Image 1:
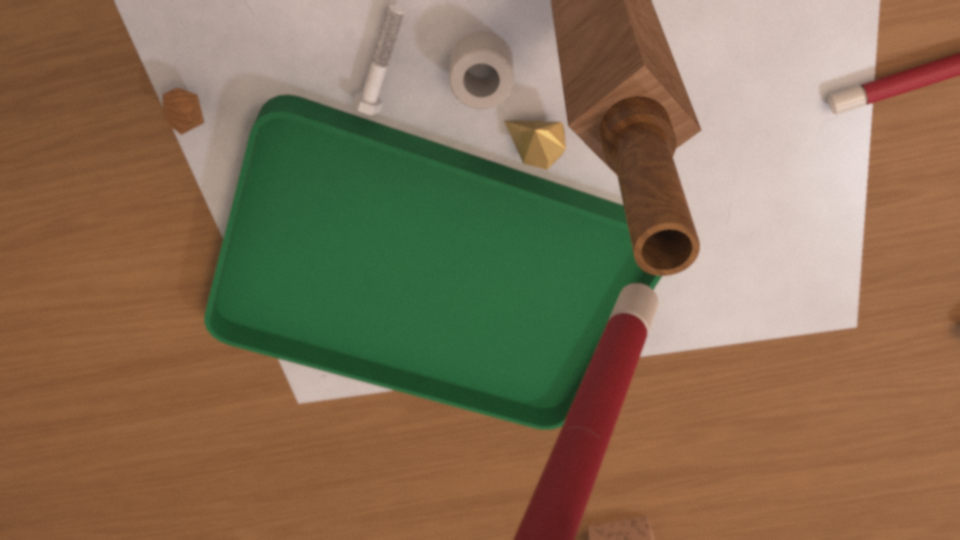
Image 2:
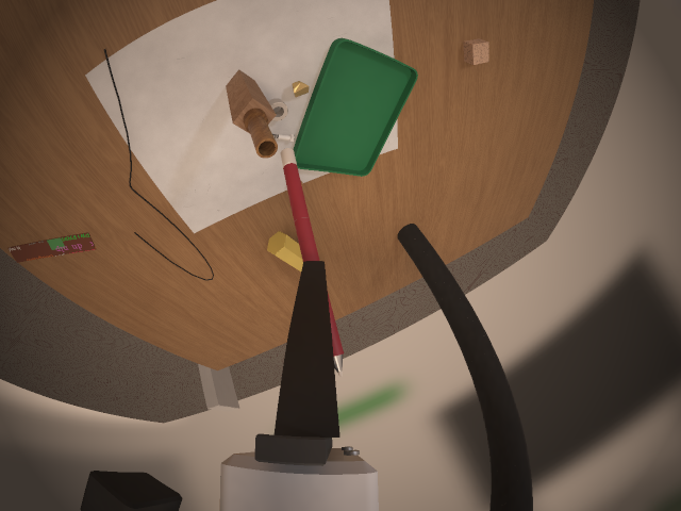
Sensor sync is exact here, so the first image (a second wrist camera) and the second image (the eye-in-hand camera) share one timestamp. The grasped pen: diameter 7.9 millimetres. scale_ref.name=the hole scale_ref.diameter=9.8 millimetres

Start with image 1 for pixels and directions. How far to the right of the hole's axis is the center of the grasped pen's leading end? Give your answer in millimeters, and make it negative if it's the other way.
-7.2
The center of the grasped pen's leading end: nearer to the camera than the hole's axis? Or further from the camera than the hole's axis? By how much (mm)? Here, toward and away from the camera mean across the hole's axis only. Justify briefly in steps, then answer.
Image 1: leading end at (639, 297), hole at (666, 249)
Image 2: leading end at (286, 151), hole at (266, 148)
Let g be the gap along the axis, d the offset away from image 1's camera, and s the offset to the right in image 1
s ≈ -7.2 mm
In image 1 it looks 8.0 mm out along the axis: 0.61 g + 0.79 d + 0.03 s = 8.0
In image 2 it looks 9.9 mm across the axis (right is positive): 1.0 d - 0.08 s = 9.9
Solving: g = 1.4 mm, d = 9.3 mm
Final answer: Further, 9.3 mm
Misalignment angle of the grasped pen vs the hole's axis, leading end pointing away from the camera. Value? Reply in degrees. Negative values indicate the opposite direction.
+12
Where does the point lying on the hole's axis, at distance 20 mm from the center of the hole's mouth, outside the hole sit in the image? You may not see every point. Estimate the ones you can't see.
(684, 316)
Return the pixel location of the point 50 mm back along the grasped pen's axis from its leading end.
(575, 460)
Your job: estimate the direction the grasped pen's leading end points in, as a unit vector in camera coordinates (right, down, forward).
[0.34, -0.48, 0.81]
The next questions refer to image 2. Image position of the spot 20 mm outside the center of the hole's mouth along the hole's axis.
(274, 165)
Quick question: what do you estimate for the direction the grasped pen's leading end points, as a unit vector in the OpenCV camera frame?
[-0.25, -0.92, 0.29]
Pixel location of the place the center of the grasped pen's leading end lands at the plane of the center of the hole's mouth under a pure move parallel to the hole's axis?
(286, 150)
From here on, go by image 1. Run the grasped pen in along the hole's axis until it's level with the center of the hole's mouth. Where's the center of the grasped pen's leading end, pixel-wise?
(639, 294)
